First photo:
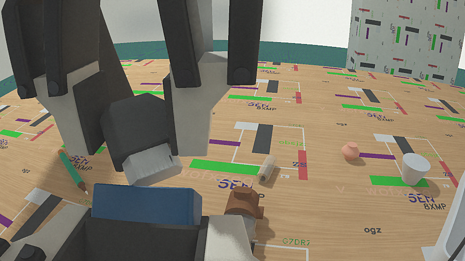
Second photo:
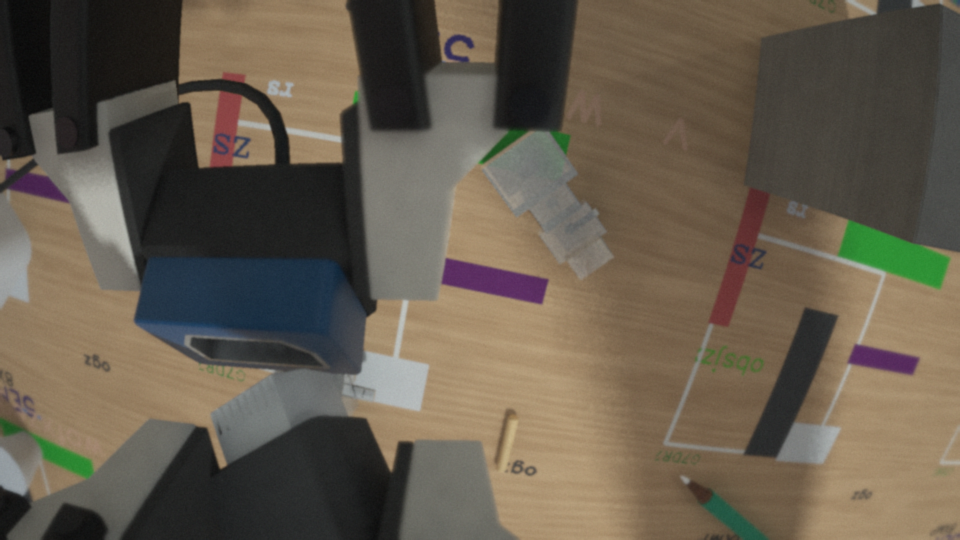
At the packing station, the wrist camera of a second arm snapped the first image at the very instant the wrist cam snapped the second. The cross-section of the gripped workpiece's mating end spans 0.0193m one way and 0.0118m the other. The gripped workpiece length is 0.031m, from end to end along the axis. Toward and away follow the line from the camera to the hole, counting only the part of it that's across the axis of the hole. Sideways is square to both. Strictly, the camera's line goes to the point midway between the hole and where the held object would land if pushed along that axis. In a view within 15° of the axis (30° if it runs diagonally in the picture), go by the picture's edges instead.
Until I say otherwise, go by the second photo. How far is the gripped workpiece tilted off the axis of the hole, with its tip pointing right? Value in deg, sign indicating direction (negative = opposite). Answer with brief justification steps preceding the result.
Tip at [263, 396]
20 mm back along its center line: [311, 517]
If it were straight, that would be at [251, 525]
The difference has a component of 57.6 px right
At about 6.72 px/mm, that's 57.6 / 6.72 = 8.6 mm
Its rear end leans asin(8.6 / 20) = 25° that way, so its tip points left
Answer: -25
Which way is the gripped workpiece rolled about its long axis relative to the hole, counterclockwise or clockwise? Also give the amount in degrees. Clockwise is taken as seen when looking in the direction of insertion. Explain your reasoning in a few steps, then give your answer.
Across its tip, its midline runs from [223, 421] to [309, 368]
Matched to the hole, that would run from [212, 419] to [317, 371]
So it's rolled about 19° counterclockwise
Answer: counterclockwise, 19 degrees
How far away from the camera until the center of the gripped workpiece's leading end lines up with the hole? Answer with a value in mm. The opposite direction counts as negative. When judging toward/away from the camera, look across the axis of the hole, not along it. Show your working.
The second photo: tip at [263, 396], hole at [250, 352]
The first photo: tip at [157, 177], hole at [151, 190]
Let g be the gap along the axis, d the offset away from the second photo's camera, and s the offset to the right in the second photo
s ≈ 2.9 mm
In the second photo it looks 6.5 mm out along the axis: 0.97 g + 0.23 d = 6.5
In the first photo it looks 1.8 mm across the axis (right is positive): 0.67 d - 0.74 s = 1.8
Solving: g = 5.3 mm, d = 5.9 mm
Answer: -5.9
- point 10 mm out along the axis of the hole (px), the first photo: [153, 159]
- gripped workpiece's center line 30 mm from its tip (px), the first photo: [128, 107]
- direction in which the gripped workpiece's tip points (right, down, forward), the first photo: [0.47, 0.83, -0.31]
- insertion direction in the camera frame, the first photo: [0.00, 0.94, -0.34]
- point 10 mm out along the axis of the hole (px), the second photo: [241, 419]
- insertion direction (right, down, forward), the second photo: [0.02, -0.91, 0.41]
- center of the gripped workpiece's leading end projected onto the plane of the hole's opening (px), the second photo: [267, 363]
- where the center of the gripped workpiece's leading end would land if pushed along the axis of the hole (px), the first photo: [156, 193]
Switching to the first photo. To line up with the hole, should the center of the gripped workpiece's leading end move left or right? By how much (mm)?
left, 1.8 mm
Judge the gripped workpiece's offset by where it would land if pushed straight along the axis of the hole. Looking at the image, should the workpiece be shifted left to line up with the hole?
Yes
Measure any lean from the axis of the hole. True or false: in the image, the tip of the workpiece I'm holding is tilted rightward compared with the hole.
True
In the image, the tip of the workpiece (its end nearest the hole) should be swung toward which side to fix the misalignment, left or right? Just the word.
left
